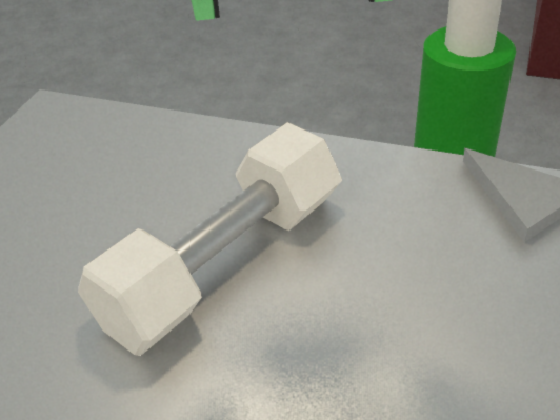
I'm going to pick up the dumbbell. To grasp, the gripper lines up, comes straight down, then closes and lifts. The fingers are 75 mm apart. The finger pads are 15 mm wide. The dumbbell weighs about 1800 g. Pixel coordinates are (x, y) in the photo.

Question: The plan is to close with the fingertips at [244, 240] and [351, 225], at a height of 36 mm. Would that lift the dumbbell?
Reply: No
